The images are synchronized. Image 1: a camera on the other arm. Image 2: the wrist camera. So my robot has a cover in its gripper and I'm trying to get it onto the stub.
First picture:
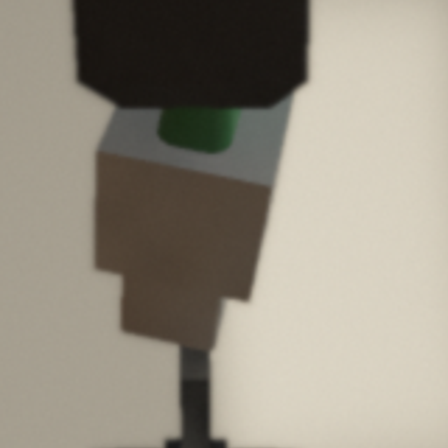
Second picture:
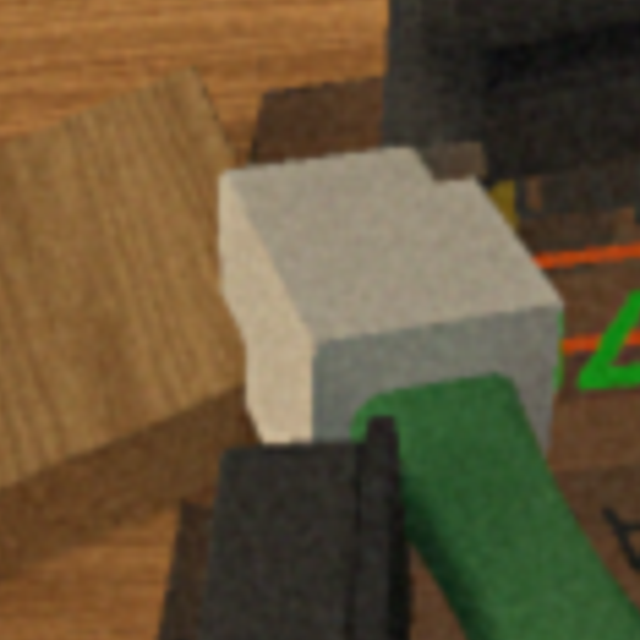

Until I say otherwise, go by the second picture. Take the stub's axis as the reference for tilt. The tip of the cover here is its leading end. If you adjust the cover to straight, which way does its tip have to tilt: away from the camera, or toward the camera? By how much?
Toward the camera, 9.6 degrees
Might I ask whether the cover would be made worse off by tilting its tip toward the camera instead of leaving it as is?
No
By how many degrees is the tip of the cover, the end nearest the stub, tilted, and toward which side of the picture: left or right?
19.7° to the left
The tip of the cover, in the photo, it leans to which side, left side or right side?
left
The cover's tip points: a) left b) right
a
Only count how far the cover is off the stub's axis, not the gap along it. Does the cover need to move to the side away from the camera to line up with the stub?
No
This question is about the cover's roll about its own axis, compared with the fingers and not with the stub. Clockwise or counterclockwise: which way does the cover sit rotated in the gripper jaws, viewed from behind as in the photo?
Clockwise
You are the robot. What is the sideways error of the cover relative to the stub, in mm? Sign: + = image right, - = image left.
-6.7 mm
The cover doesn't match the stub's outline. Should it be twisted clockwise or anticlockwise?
anticlockwise
